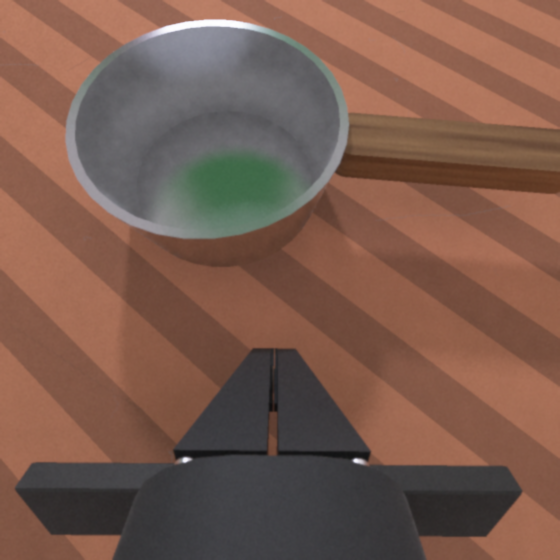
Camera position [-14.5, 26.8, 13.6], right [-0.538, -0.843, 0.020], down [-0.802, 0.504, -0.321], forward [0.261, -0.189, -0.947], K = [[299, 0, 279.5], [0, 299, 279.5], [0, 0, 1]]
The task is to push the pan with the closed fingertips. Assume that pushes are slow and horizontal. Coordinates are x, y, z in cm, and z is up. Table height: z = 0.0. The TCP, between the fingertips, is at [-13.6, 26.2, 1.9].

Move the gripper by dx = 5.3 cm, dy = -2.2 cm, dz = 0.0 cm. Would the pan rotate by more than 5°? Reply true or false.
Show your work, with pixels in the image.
The push goes from [274, 351] to [251, 220].
In the image, it goes mostly up.
The center of mass is at [239, 161].
The push's line passes through the center of mass.
Pushing up, through the center of mass, slides it with almost no turn.
Answer: false
